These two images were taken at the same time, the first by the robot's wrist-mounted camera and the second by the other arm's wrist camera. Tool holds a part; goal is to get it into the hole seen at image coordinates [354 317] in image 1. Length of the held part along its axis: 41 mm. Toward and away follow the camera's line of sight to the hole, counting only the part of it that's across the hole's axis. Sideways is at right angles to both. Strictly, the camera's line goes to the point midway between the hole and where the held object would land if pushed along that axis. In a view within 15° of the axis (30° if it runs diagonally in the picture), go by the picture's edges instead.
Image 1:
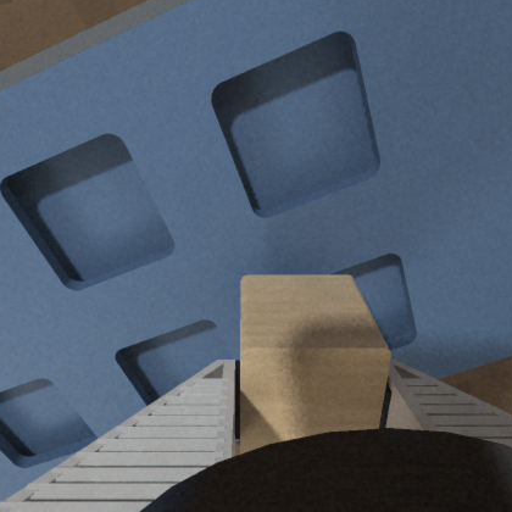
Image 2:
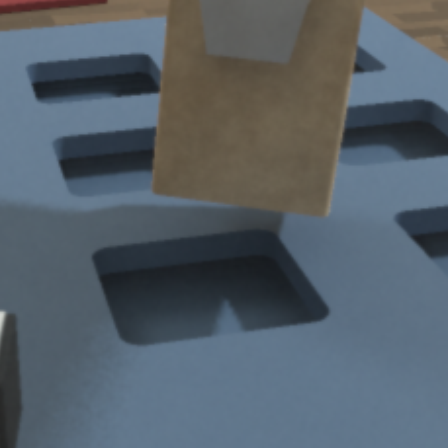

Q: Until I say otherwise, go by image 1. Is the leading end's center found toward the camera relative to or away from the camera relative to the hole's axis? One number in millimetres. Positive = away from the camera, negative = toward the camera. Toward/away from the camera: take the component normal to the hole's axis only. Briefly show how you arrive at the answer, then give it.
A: Image 1: leading end at (294, 325), hole at (354, 317)
Image 2: leading end at (245, 174), hole at (204, 281)
Let g be the gap along the axis, d the offset away from image 1's camera, and s the offset to the right in image 1
s ≈ -18.3 mm
In image 1 it looks -4.7 mm out along the axis: 0.59 g + 0.8 d + 0.07 s = -4.7
In image 2 it looks 20.8 mm out along the axis: 0.87 g - 0.12 d - 0.47 s = 20.8
Solving: g = 12.2 mm, d = -13.3 mm
=> -13.3
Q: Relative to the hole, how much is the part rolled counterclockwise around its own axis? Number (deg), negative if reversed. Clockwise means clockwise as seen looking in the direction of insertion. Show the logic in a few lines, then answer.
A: Across its leading end, its midline runs from (241, 325) to (348, 325)
Matched to the hole, that would run from (244, 342) to (347, 307)
So it's rolled about 21° clockwise
=> -21
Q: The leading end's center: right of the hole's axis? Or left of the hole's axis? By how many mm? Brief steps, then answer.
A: Leading end at (294, 325), hole at (354, 317)
Gap along the axis ≈ 12.1 mm
Pushed straight in, it lands at (289, 304)
Its miss has a component of 56.8 px left
Scale that way ≈ 3.11 px/mm
Offset = 56.8 / 3.11 = 18.3 mm
=> left, 18.3 mm
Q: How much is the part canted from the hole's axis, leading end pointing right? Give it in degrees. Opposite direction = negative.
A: +1
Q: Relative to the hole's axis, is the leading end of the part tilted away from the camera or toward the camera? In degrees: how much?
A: away, 7°
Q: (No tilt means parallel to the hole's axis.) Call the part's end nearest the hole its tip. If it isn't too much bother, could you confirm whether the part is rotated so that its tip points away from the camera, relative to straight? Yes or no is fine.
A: Yes
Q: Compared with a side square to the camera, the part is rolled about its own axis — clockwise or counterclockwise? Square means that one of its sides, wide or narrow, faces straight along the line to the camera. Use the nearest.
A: clockwise
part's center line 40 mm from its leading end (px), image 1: (310, 405)
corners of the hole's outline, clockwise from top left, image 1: (283, 290), (399, 249), (418, 341), (315, 374)
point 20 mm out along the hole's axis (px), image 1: (370, 353)
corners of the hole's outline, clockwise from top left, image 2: (88, 249), (271, 227), (336, 319), (123, 348)
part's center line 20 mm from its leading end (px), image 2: (258, 74)
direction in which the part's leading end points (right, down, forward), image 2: [-0.08, 0.89, 0.44]
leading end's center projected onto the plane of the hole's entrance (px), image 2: (244, 230)
